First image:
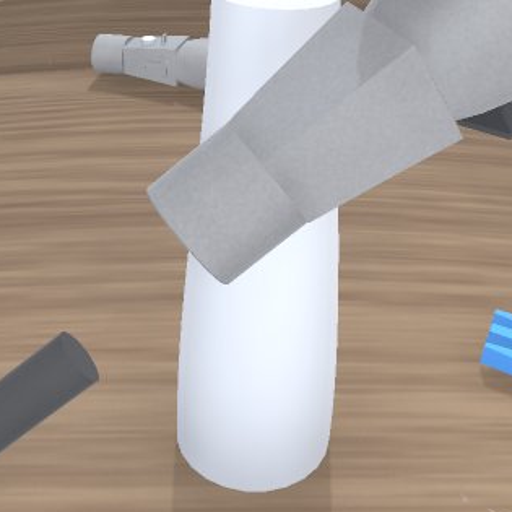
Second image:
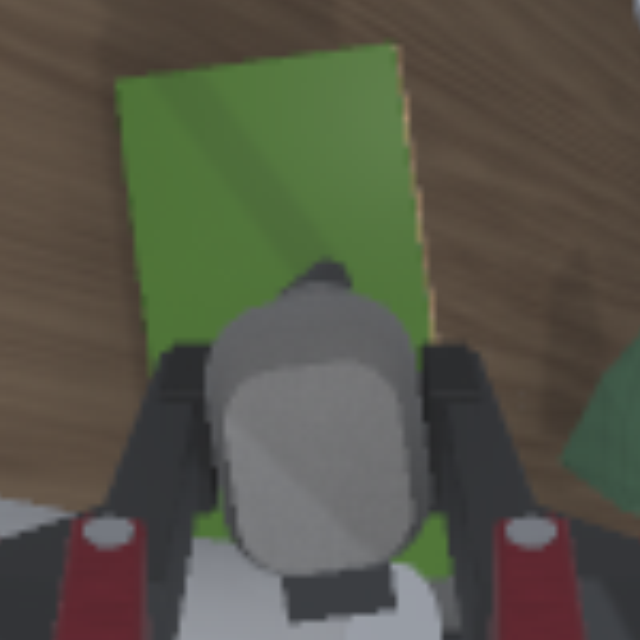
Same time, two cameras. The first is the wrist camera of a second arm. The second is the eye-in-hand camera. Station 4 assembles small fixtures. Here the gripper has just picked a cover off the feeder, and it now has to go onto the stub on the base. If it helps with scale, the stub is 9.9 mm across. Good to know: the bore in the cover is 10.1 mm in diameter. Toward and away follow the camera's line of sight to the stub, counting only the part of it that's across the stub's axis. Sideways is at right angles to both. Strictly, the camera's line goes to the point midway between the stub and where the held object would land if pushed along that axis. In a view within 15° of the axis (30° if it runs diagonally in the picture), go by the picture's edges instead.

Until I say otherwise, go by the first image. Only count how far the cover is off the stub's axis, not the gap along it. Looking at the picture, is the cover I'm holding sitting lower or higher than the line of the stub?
higher

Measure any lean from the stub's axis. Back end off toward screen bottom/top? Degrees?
Toward screen top, 4°

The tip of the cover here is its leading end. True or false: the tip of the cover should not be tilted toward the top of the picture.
False
